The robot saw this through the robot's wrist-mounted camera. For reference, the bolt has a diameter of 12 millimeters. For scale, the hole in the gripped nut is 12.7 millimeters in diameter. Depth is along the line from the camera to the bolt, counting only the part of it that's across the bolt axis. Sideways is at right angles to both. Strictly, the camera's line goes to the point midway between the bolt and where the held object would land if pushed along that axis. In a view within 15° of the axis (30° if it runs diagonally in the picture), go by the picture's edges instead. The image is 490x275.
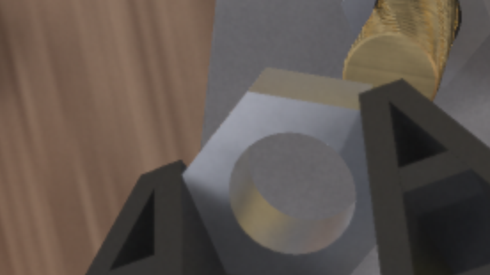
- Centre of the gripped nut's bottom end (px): [308, 163]
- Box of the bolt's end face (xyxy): [342, 32, 437, 125]

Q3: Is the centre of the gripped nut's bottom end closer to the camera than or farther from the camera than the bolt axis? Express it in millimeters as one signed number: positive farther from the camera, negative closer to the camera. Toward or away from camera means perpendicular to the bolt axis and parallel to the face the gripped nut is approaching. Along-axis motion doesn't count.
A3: 4.5

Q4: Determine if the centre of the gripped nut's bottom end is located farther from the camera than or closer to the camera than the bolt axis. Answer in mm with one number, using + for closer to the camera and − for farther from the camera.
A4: -4.5
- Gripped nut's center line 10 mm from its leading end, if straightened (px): [292, 193]
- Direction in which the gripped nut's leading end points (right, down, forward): [0.13, -0.32, 0.94]
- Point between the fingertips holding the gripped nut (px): [297, 168]
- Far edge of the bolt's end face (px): [369, 120]
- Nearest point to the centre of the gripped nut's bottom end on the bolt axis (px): [362, 143]
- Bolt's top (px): [389, 79]
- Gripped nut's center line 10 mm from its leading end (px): [292, 193]
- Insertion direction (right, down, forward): [0.13, -0.32, 0.94]
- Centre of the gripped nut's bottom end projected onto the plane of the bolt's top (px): [342, 96]
